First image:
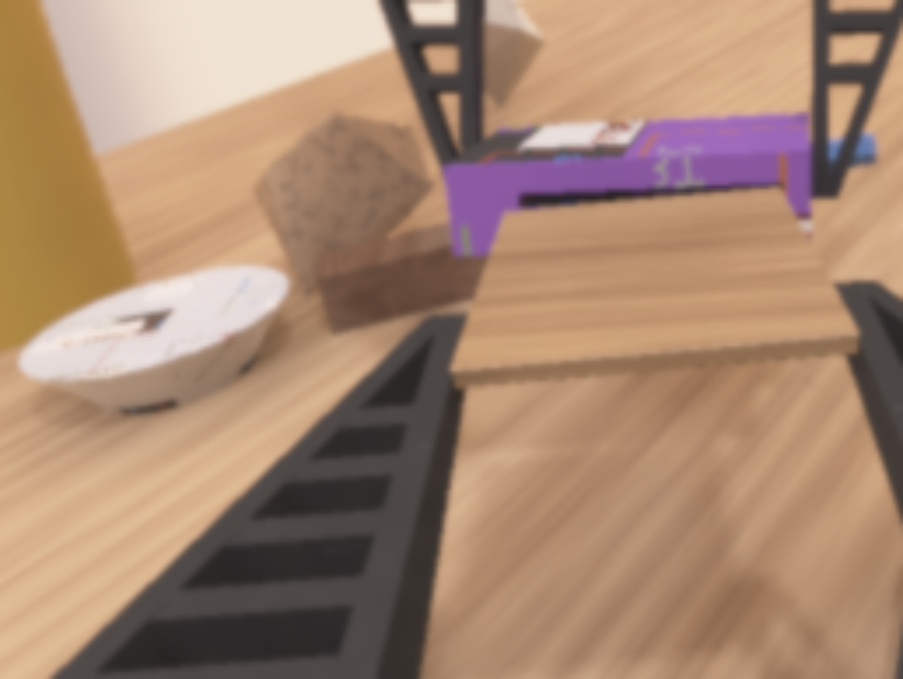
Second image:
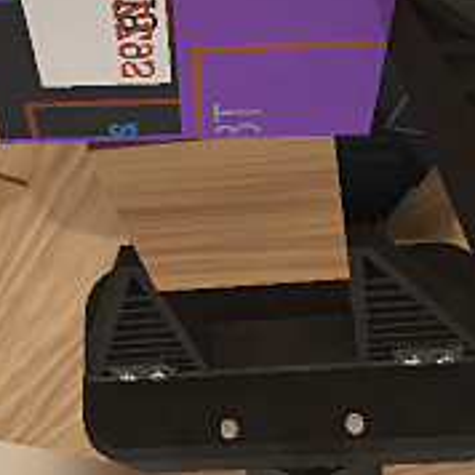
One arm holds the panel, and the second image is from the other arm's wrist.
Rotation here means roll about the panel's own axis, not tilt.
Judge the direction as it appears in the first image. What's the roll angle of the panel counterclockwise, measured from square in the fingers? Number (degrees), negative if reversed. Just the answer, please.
0
